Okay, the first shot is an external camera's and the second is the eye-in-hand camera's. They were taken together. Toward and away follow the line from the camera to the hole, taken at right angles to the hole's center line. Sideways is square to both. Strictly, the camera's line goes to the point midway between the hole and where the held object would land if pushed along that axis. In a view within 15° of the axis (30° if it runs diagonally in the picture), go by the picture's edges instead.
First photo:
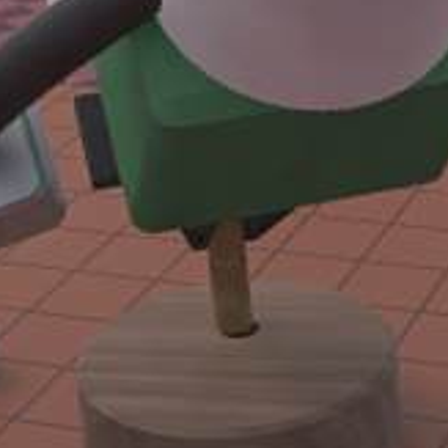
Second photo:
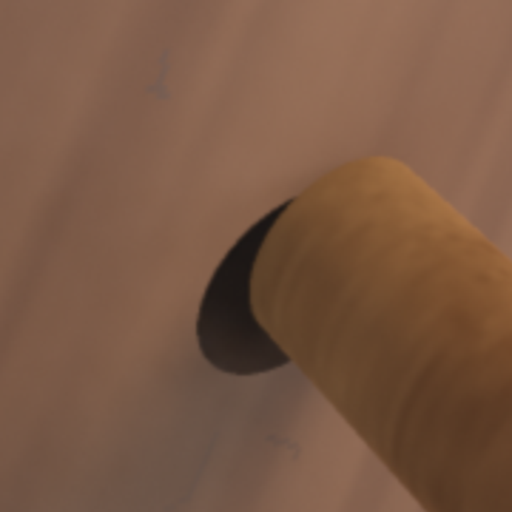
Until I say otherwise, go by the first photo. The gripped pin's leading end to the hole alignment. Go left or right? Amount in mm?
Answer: 1.6 mm right
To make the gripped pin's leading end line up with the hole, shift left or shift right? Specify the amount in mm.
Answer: 1.6 mm right
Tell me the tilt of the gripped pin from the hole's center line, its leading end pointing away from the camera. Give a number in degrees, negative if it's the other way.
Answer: -1
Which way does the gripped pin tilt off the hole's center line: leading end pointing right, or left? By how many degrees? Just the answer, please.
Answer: 1° right
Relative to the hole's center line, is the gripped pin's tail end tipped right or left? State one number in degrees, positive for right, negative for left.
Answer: -1
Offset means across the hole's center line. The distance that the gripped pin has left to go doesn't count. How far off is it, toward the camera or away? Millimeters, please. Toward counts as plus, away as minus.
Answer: -2.3 mm
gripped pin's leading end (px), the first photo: [233, 324]
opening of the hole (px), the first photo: [239, 328]
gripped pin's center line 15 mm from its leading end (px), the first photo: [229, 274]
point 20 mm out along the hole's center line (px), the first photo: [234, 262]
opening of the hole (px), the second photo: [293, 280]
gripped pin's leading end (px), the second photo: [339, 246]
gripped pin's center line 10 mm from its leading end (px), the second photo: [440, 349]
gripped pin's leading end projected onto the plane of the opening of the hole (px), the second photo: [336, 243]
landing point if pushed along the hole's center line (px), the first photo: [234, 325]
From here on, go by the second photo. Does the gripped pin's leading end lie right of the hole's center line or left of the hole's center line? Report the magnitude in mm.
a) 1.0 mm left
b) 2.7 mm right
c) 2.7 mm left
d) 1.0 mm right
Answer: b
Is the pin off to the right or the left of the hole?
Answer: It's off to the right.
